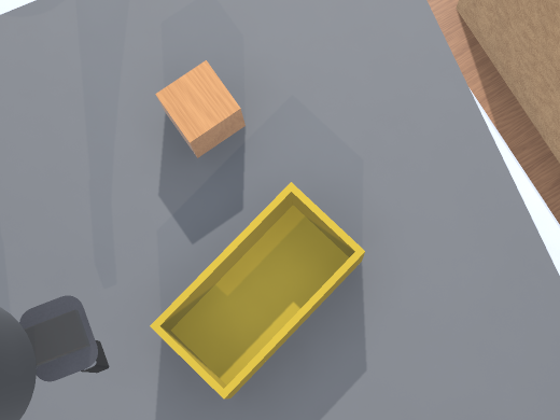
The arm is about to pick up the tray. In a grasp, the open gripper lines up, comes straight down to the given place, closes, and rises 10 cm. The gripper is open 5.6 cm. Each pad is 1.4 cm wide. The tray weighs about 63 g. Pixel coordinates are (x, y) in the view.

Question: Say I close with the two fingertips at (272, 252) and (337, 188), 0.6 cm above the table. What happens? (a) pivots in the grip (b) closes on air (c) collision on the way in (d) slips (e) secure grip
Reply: e
